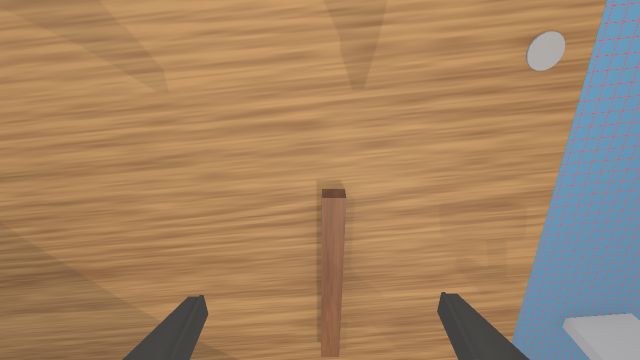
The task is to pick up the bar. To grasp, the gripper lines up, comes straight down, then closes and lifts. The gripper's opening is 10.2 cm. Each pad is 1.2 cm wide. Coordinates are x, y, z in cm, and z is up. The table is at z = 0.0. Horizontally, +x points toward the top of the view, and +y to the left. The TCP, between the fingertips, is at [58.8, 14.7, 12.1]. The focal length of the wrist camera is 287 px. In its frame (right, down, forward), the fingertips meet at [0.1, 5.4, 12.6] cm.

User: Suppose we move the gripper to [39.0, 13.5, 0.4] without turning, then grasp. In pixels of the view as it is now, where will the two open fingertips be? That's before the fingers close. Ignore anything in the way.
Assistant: [286, 346] and [378, 345]

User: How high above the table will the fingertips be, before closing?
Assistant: 0.4 cm

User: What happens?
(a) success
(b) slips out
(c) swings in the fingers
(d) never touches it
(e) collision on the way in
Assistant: a

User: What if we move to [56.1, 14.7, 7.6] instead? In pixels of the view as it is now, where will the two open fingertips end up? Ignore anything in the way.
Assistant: [239, 276] and [403, 274]

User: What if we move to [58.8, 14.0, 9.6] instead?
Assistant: [237, 265] and [435, 263]
